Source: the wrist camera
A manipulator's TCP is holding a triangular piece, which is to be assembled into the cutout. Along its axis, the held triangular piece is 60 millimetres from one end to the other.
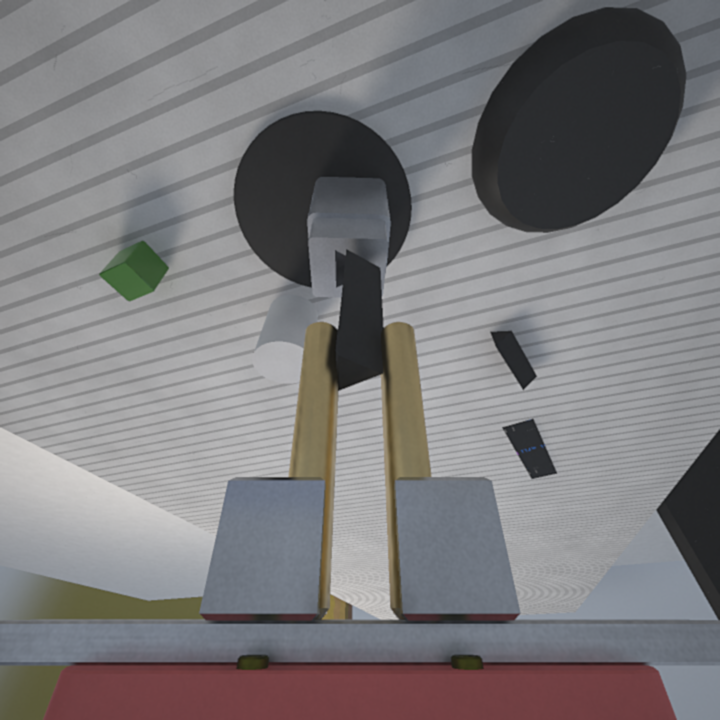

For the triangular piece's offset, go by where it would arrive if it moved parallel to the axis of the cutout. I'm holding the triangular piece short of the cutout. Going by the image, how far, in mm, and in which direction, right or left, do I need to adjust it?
4 mm, left
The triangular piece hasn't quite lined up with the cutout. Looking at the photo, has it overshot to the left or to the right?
It has overshot to the right.
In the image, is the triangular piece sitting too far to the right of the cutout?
Yes
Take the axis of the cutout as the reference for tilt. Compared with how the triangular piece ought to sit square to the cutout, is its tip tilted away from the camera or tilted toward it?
Away from the camera
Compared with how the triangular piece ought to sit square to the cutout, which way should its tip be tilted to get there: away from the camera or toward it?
Toward it
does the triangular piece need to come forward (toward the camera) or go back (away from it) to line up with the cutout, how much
back, 3 mm
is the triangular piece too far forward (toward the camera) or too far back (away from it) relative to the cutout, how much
too far forward, 3 mm
